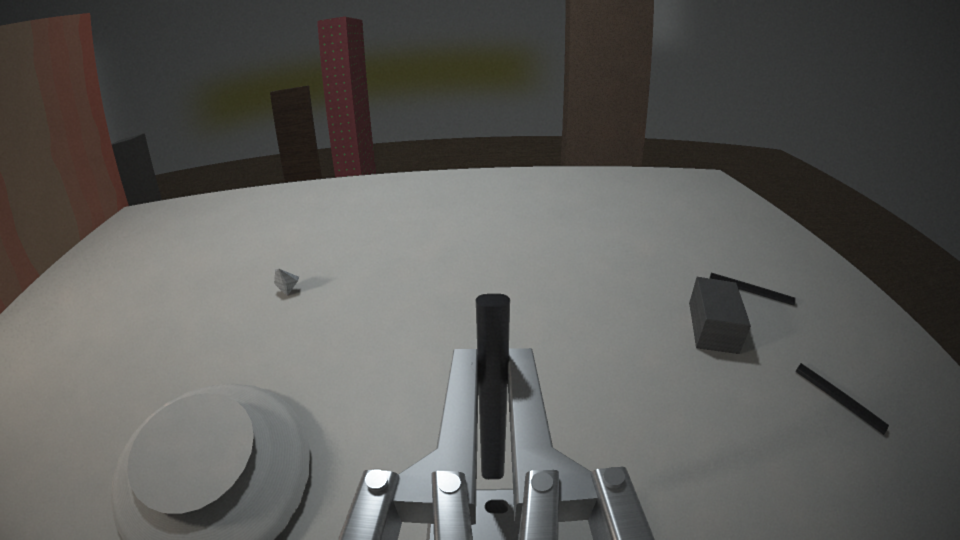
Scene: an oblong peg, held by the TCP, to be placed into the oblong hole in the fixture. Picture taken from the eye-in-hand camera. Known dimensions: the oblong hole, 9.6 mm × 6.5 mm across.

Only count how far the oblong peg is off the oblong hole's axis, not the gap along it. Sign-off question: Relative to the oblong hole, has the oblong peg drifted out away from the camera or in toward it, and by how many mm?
Out away from the camera, 7.6 mm
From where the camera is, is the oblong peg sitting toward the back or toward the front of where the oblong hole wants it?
back
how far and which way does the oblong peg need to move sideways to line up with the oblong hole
1.8 mm right
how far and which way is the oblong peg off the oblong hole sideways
1.8 mm left
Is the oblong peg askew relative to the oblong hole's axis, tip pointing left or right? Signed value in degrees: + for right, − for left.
0
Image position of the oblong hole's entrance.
(496,506)
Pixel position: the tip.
(492,473)
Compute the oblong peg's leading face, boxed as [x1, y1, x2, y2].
[481, 467, 504, 479]
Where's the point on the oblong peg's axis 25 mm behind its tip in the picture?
(492,435)
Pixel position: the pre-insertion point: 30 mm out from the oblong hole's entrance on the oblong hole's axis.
(497,467)
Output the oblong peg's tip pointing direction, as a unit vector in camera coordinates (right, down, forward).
[0.02, 0.86, 0.52]
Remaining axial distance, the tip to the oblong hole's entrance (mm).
13.5 mm
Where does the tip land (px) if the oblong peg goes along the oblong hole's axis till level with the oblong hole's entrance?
(492,490)
